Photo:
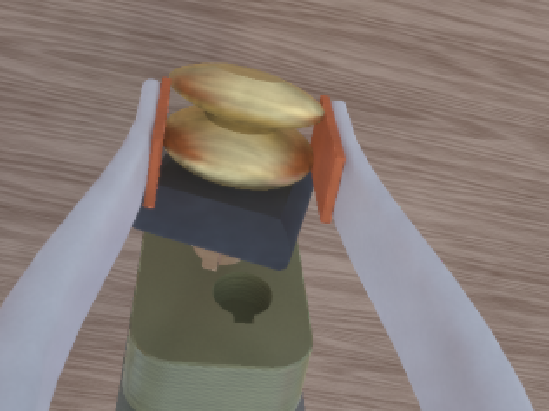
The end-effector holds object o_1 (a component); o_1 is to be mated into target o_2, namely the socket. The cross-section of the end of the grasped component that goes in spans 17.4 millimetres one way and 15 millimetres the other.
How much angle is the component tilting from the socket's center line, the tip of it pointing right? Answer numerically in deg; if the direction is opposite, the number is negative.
0.0

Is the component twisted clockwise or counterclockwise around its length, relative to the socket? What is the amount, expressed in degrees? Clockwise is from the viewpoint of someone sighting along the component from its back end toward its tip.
17.3 degrees clockwise

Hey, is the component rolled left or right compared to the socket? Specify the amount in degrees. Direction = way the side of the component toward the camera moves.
17.3 degrees left

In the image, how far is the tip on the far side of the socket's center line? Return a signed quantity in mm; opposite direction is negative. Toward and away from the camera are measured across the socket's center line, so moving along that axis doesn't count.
-3.6

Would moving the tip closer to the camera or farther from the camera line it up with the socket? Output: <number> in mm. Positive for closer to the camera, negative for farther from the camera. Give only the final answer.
-3.6
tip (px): (220, 246)
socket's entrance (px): (242, 293)
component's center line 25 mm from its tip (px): (233, 165)
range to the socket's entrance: 21.3 cm
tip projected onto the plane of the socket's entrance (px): (211, 297)
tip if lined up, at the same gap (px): (252, 243)
